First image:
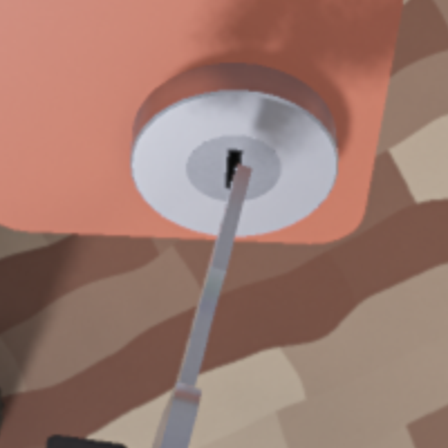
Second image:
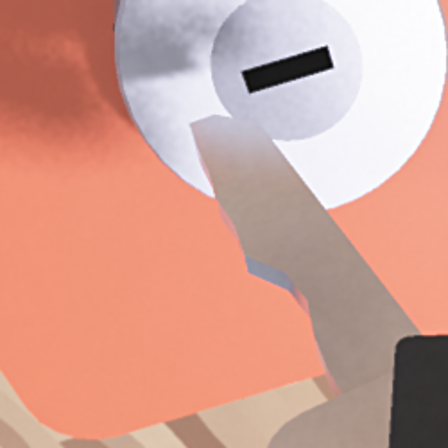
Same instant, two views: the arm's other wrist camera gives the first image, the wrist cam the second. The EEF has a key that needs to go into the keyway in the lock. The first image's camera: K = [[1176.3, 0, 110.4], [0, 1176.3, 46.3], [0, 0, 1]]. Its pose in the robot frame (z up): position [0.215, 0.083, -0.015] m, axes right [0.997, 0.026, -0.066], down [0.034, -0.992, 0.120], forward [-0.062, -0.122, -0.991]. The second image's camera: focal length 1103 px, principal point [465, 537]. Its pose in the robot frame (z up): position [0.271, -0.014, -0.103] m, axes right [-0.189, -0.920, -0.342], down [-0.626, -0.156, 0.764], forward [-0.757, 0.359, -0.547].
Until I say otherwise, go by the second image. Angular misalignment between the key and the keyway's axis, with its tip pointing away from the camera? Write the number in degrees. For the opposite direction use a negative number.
-11
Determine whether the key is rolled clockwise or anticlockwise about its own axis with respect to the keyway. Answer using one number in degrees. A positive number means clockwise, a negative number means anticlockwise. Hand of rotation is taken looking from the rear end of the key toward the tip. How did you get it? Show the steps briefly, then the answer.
Across its tip, its midline runs from [191, 132] to [216, 123]
Matched to the keyway, that would run from [191, 134] to [216, 122]
So it's rolled about 8° clockwise
Final answer: 8
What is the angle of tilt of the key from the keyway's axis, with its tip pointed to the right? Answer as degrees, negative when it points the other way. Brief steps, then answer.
Tip at [203, 128]
30 mm back along its center line: [370, 355]
If it were straight, that would be at [230, 335]
The difference has a component of 133.7 px to the right
At about 13.81 px/mm, that's 133.7 / 13.81 = 9.7 mm
Its rear end leans asin(9.7 / 30) = 19° that way, so its tip points to the left
Final answer: -19
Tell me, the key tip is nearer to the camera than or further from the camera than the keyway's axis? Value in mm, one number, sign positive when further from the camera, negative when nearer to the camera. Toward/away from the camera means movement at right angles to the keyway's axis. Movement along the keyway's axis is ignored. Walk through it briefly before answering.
The second image: tip at [203, 128], keyway at [288, 69]
The first image: tip at [244, 169], keyway at [233, 169]
Let g be the gap along the axis, d the offset away from the second image's camera, and s the offset to the right in the second image
s ≈ -8.4 mm
In the second image it looks 3.1 mm out along the axis: 0.42 g + 0.9 d + 0.08 s = 3.1
In the first image it looks 0.1 mm out along the axis: 0.72 g - 0.15 d + 0.68 s = 0.1
Solving: g = 8.2 mm, d = 0.4 mm
Final answer: 0.4
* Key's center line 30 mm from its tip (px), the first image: [187, 376]
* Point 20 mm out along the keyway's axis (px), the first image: [235, 276]
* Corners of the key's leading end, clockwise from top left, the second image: [188, 123], [214, 114], [218, 133], [193, 142]
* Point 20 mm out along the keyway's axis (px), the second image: [315, 179]
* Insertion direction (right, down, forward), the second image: [-0.22, -0.72, 0.65]
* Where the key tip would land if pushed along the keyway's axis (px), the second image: [198, 86]
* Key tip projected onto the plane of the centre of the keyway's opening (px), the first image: [243, 129]
